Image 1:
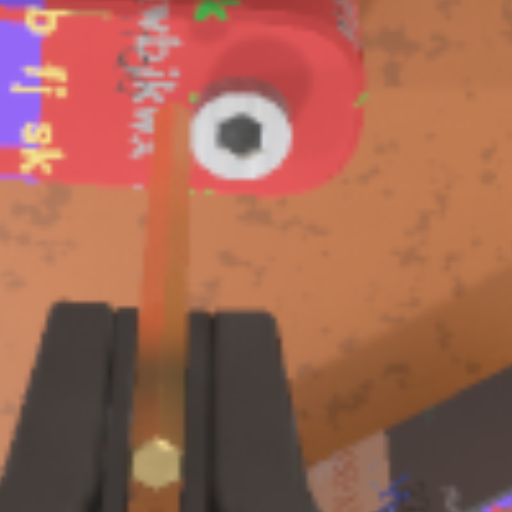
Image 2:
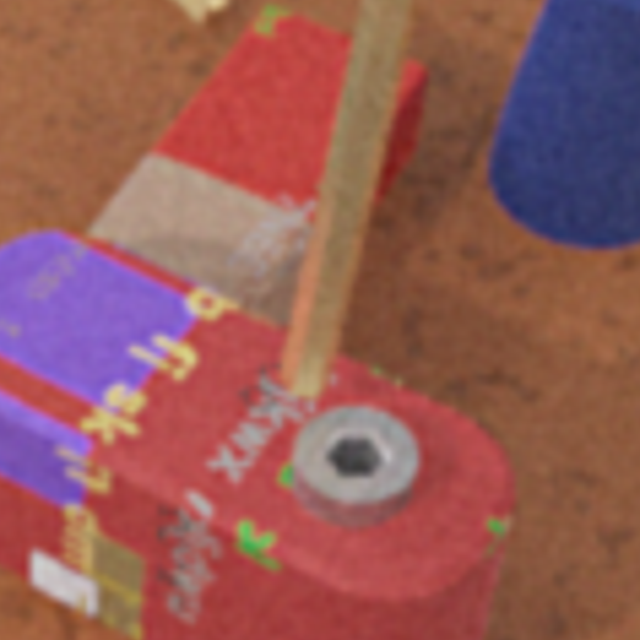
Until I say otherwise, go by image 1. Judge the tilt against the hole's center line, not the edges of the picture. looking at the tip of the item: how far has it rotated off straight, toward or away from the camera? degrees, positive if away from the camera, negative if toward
+9°
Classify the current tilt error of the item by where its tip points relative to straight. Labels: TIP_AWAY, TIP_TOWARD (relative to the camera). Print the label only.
TIP_AWAY
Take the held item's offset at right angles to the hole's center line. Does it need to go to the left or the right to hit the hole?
right
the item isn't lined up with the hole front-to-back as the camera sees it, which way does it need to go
back, away from the camera
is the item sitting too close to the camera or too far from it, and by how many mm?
too close to the camera, 3.3 mm
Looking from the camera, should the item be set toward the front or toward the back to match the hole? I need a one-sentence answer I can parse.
It should be set toward the back.
